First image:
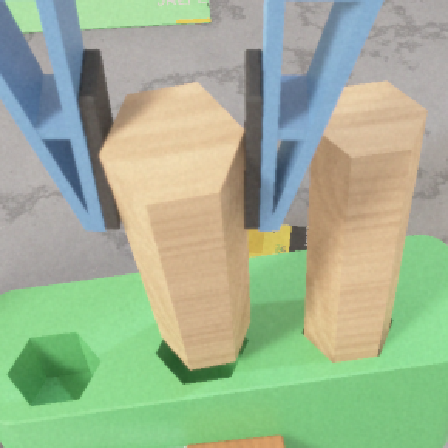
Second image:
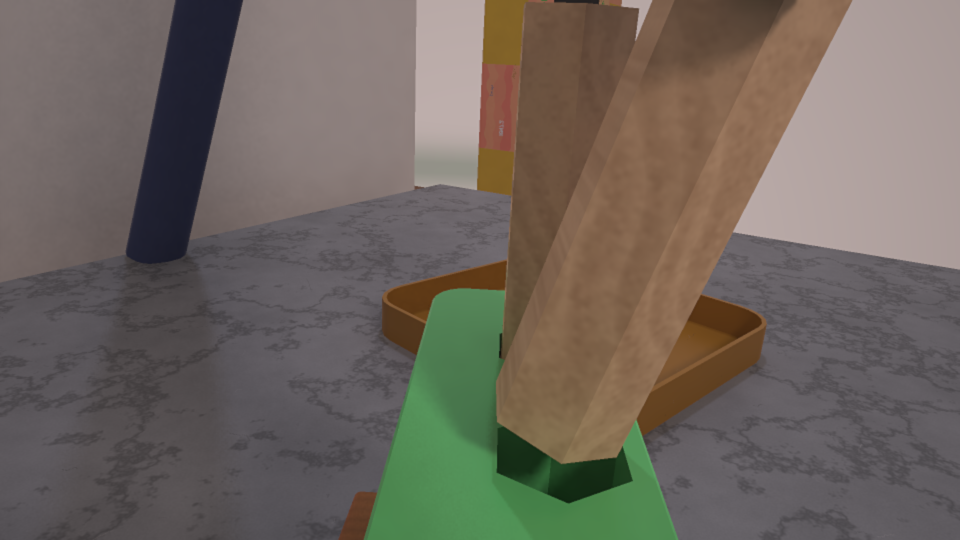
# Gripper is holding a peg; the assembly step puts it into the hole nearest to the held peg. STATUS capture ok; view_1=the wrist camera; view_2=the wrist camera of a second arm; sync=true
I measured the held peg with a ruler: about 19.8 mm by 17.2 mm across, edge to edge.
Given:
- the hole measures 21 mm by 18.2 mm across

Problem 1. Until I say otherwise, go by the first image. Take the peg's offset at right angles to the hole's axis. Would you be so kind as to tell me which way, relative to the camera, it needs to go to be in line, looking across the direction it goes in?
Toward the camera
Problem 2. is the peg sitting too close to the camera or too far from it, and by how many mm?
too far from the camera, 1.4 mm
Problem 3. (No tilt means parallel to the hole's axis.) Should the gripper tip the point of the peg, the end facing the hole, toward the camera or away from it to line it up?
Toward the camera
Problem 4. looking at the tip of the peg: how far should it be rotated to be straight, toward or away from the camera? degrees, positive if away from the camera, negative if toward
-16°
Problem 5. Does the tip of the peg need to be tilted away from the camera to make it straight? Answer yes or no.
no
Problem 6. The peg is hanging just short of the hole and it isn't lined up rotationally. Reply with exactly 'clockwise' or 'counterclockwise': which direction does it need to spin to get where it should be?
clockwise
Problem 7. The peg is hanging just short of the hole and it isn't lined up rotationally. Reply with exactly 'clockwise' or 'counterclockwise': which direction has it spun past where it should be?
counterclockwise
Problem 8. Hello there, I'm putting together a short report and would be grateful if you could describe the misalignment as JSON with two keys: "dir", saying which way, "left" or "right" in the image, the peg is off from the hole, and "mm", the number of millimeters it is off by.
{"dir": "right", "mm": 1.4}
